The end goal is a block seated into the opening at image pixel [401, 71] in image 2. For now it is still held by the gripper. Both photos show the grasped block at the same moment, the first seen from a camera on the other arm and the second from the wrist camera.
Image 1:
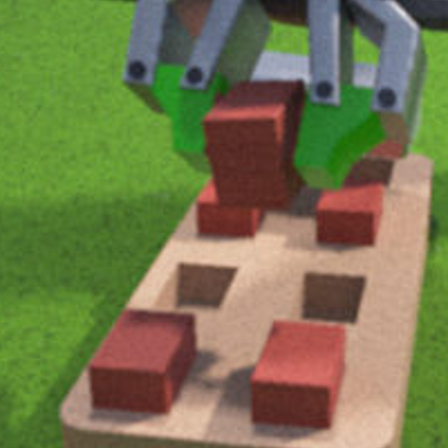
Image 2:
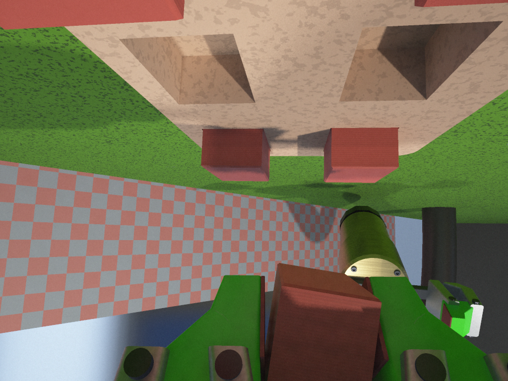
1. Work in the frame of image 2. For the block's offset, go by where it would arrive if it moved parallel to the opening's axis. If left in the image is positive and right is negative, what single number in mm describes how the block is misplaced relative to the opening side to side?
+15.7 mm
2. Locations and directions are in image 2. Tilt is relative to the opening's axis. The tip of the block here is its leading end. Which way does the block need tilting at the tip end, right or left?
Left
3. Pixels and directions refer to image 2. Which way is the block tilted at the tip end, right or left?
Right
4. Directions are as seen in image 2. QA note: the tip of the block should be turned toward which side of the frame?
Left
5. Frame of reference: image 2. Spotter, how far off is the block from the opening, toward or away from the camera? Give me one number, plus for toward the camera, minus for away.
-13.5 mm
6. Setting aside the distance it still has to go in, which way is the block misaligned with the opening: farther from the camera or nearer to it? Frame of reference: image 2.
Farther
